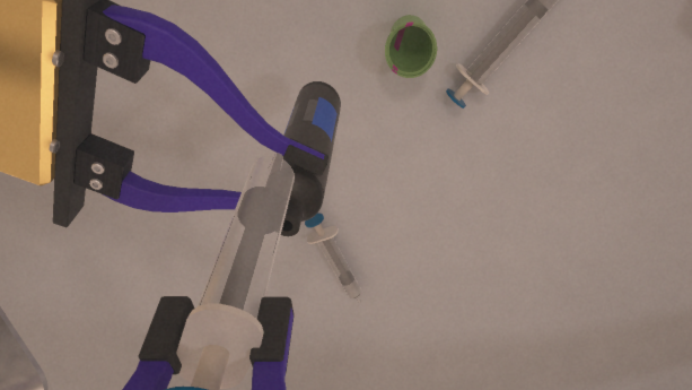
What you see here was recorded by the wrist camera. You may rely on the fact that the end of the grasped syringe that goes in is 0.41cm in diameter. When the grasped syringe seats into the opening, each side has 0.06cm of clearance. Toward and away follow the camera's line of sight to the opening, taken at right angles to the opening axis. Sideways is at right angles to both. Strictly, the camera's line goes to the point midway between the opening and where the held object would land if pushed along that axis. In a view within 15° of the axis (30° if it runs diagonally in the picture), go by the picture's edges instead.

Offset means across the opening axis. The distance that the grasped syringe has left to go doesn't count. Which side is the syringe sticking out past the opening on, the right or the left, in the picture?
left
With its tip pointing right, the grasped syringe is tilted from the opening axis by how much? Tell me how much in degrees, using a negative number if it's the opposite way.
-1
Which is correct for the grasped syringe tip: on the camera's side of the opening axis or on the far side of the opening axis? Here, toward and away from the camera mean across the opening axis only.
camera's side
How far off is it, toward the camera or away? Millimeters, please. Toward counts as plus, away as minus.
+26.8 mm
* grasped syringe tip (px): (278, 157)
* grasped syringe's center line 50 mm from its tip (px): (247, 255)
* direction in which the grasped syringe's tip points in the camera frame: [0.02, -0.69, 0.72]
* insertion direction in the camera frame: [0.04, -0.70, 0.72]
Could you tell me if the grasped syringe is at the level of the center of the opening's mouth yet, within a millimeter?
yes
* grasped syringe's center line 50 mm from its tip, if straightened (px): (243, 256)
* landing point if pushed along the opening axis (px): (278, 156)
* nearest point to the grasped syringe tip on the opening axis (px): (285, 226)
